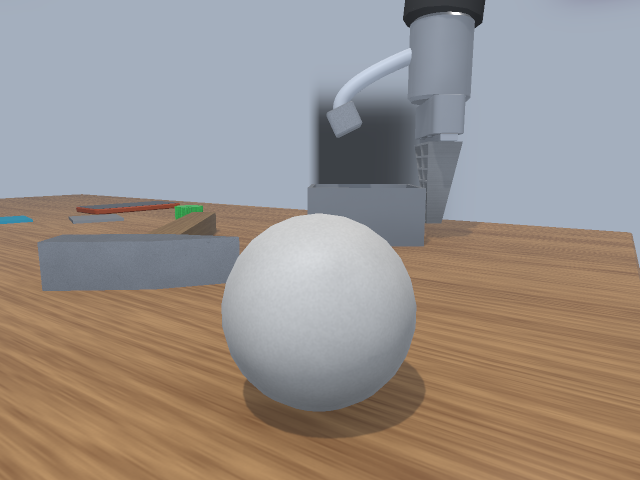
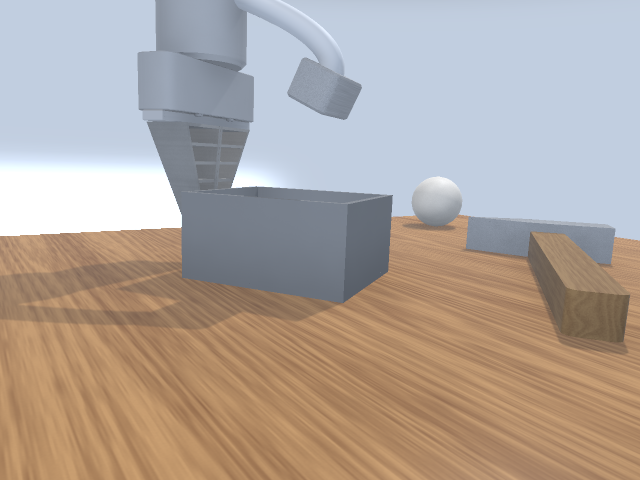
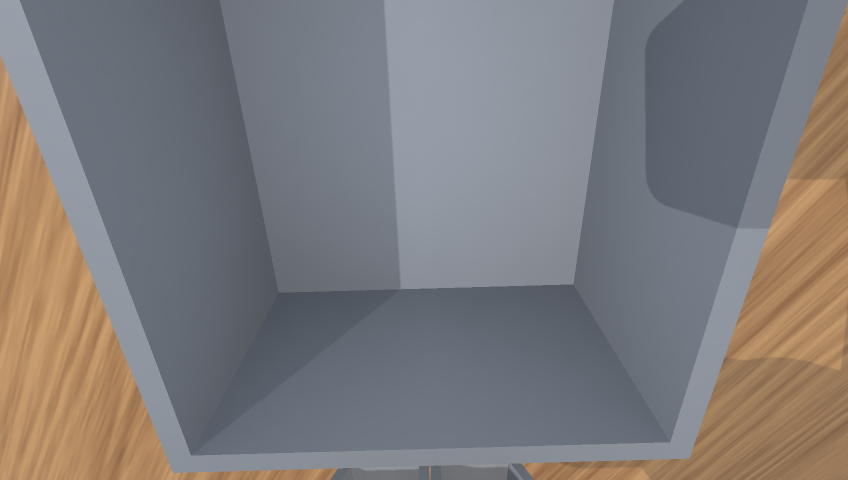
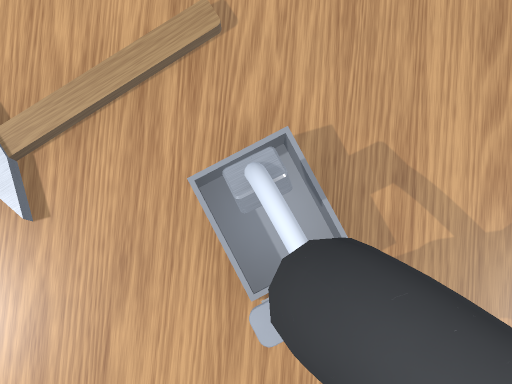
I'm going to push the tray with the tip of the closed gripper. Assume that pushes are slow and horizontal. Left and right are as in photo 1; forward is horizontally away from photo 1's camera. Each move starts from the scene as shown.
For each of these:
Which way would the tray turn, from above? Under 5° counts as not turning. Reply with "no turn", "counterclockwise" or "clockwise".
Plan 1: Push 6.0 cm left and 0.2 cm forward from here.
no turn
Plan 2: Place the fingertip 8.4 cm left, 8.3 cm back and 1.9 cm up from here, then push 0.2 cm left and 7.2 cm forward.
clockwise
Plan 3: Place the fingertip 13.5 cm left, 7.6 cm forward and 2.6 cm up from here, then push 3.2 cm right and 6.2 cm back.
counterclockwise
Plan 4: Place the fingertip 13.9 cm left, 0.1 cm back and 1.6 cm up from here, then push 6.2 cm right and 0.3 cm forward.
no turn
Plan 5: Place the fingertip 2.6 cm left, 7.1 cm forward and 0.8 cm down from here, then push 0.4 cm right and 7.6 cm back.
clockwise
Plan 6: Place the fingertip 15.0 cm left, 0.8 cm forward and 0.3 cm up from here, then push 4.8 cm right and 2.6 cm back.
counterclockwise
